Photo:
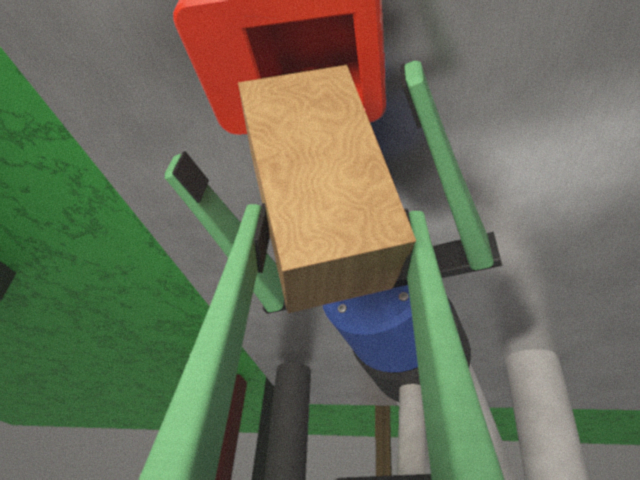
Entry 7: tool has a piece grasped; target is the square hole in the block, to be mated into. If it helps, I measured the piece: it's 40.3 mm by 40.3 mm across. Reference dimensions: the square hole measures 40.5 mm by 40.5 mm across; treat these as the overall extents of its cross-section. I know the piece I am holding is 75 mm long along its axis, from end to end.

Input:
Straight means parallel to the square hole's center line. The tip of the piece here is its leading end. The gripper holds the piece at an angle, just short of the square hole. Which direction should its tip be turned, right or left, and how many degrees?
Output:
Right, 19.7 degrees
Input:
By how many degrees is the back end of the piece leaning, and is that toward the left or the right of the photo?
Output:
19.7°, toward the right.
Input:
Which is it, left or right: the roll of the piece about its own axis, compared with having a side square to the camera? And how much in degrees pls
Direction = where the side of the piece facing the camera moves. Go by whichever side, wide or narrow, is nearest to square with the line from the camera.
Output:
right, 10.6°
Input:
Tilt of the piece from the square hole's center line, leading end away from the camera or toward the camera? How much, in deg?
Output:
toward, 6.7°
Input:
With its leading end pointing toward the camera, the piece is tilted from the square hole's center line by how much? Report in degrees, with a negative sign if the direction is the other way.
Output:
6.7
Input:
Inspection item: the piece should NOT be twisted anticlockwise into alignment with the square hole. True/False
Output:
False
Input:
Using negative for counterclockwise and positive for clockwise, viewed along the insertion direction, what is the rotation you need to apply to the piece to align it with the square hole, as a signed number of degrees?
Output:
-10.8°
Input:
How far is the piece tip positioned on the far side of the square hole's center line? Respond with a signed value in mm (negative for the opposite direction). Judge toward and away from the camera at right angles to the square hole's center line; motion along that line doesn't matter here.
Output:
11.3
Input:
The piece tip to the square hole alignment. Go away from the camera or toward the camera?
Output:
toward
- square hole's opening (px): [308, 72]
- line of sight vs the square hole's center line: 33.2°
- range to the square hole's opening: 18.7 cm
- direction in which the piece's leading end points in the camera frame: [-0.25, -0.87, 0.43]
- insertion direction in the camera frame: [0.07, -0.81, 0.59]
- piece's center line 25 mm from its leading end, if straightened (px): [287, 156]
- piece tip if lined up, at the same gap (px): [305, 90]
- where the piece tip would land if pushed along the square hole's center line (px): [297, 94]
